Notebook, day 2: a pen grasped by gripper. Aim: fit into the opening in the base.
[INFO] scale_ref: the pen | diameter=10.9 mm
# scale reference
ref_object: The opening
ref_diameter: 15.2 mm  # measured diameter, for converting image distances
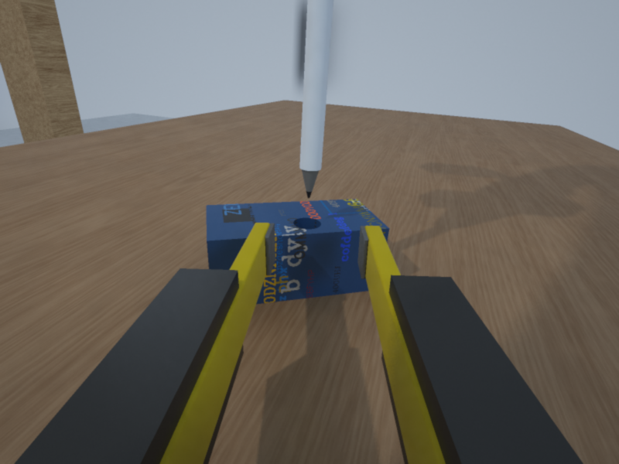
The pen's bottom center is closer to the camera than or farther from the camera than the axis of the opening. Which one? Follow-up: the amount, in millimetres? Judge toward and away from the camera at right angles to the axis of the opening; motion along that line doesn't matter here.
0.0 mm
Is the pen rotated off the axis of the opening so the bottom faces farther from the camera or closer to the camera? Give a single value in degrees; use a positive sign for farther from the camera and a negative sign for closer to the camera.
0
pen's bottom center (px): (308, 198)
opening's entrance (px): (307, 223)
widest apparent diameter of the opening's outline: 28 px
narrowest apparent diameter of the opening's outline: 11 px
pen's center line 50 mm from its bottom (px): (314, 96)
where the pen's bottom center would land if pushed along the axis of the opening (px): (307, 223)
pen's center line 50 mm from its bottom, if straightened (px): (314, 96)
